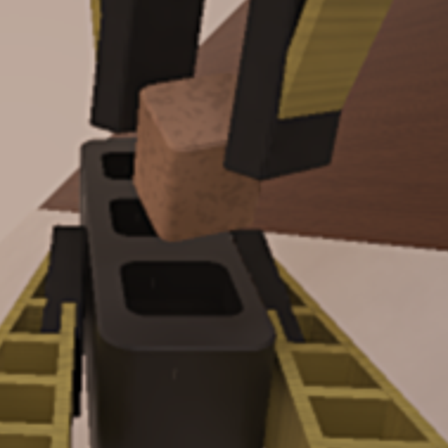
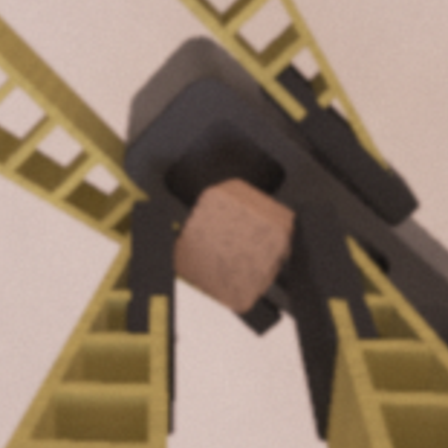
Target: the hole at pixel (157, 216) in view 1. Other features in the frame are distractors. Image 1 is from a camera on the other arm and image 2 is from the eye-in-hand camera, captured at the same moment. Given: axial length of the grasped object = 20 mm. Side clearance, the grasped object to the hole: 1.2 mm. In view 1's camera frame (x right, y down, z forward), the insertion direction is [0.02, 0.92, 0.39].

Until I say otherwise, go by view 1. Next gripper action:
Swing the grasped object's back end 3 degrees to the left and 21 degrees further from the camera, pivoting on its leading end. Twist it 14 degrees clockwise, as seen from its back end. Move the grasped object 6.0 mm to the left and 20.6 mm further from the camera. Then slide it straight in.
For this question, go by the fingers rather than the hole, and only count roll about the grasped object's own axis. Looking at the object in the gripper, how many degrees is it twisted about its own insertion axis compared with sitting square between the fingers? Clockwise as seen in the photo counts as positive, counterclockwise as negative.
30°
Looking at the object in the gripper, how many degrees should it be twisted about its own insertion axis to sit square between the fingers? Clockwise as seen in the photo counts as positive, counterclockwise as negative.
-30°
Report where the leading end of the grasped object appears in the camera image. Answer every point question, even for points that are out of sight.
[191, 202]
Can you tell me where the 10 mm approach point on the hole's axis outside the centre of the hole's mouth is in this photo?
[160, 169]
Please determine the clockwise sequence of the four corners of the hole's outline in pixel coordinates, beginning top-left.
[107, 197], [197, 197], [214, 236], [113, 236]
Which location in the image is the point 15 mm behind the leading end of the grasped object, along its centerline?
[201, 134]
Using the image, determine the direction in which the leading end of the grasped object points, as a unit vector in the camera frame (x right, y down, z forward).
[0.05, 0.71, 0.70]
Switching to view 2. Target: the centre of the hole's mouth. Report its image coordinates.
[328, 269]
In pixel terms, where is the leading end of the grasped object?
[247, 235]
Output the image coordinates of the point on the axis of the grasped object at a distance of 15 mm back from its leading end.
[231, 246]
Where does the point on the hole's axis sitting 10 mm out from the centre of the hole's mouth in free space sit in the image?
[337, 291]
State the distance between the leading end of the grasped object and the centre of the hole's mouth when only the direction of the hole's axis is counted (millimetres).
12.3
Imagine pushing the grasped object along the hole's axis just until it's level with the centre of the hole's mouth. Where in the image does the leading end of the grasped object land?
[241, 211]
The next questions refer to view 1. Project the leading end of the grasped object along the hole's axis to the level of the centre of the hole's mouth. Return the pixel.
[187, 266]
